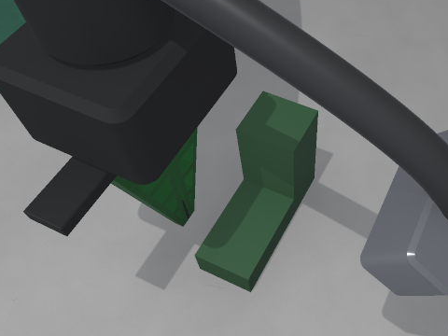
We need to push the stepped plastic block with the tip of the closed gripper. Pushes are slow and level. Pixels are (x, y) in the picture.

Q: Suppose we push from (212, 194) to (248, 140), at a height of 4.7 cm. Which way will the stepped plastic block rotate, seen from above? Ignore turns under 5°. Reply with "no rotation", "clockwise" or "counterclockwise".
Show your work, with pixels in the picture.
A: In the picture, it goes mostly up.
The center of mass is at (268, 183). Projected to the push's height, it's at (266, 157).
The push's line passes left of the center of mass.
Pushing up, left of the center of mass, turns it clockwise.
Answer: clockwise
